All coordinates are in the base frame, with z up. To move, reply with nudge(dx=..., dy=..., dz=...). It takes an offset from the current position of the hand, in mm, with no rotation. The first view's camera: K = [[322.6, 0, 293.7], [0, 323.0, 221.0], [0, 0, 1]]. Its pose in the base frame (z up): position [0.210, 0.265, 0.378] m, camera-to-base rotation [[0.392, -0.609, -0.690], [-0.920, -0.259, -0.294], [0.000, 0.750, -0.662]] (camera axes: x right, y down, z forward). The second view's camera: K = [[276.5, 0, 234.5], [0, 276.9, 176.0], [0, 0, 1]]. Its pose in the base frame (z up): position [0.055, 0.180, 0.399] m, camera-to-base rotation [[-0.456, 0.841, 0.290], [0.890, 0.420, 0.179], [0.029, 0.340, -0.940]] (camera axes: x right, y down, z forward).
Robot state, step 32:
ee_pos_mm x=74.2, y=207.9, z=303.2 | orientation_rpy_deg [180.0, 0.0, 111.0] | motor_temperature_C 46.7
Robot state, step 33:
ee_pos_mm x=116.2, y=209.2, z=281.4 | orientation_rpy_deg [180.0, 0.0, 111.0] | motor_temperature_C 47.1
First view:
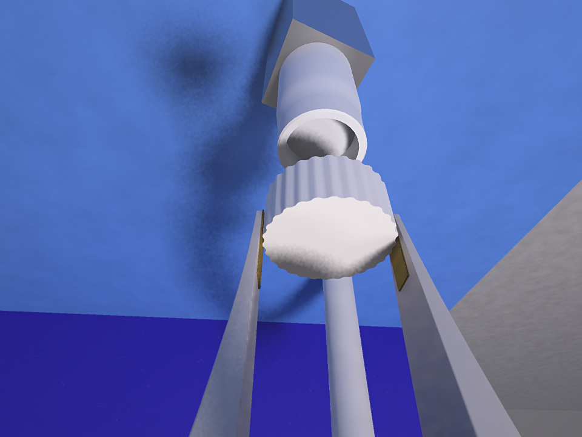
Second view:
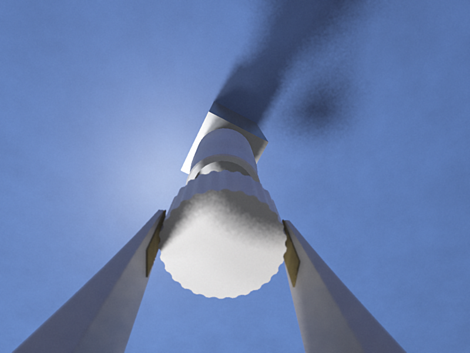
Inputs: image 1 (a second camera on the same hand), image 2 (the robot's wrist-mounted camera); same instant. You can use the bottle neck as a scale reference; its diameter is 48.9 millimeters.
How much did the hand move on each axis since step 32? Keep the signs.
x=42.0, y=1.3, z=-21.8
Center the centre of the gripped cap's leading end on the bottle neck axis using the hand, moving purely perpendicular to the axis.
nudge(dx=0.2, dy=-0.5, dz=0.0)
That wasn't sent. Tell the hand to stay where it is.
nudge(dx=0.0, dy=0.0, dz=0.0)
